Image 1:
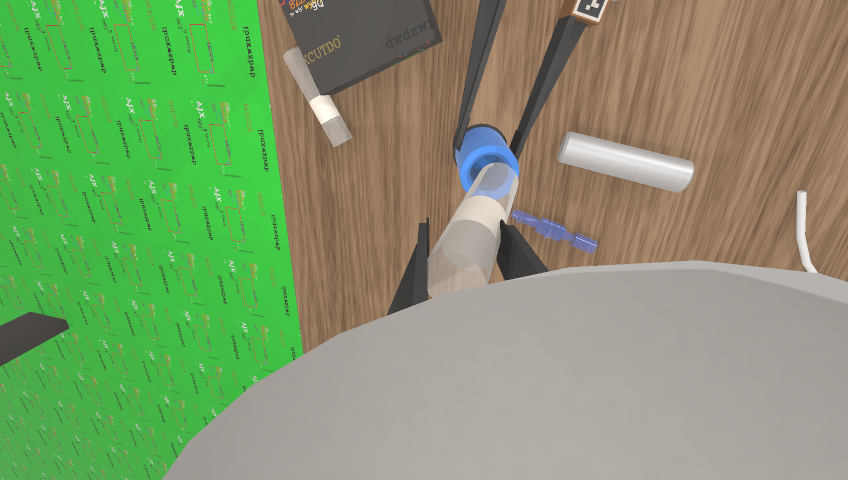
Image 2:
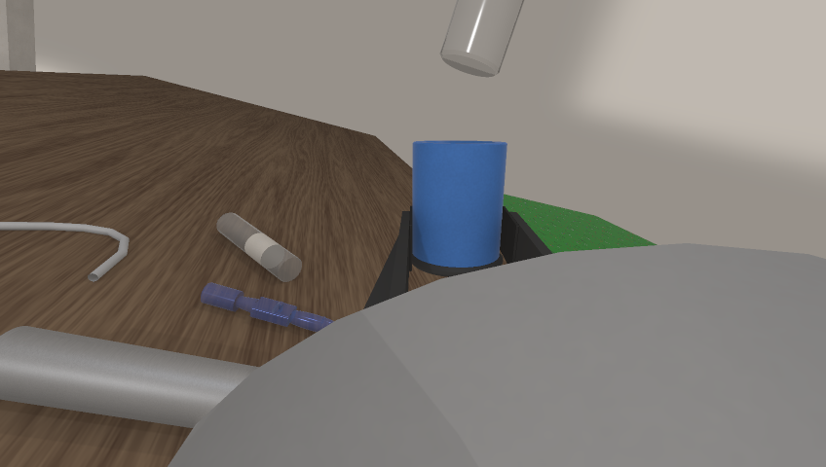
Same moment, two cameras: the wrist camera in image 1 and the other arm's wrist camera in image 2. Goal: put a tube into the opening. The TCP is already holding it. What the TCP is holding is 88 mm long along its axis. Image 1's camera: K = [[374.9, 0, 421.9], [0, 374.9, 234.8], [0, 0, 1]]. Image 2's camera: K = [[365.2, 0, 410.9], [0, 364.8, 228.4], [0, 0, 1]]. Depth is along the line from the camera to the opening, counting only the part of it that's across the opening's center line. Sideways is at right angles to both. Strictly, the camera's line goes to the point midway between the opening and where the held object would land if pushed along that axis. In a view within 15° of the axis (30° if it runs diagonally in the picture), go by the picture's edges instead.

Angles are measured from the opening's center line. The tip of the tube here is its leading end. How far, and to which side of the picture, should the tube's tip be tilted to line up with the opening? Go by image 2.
17° to the right
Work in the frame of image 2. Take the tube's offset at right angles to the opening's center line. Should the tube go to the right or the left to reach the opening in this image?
The left
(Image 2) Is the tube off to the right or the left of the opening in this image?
The right
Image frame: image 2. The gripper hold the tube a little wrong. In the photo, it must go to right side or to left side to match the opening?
Left side
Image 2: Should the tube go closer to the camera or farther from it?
Farther
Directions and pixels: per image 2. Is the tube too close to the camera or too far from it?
Too close
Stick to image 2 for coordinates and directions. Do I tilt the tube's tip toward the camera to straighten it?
No.
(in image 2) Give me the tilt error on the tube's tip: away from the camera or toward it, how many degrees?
Toward the camera, 6°
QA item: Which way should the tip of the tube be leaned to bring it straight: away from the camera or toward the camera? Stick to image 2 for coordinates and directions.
The tip should be leaned 6° away from the camera.
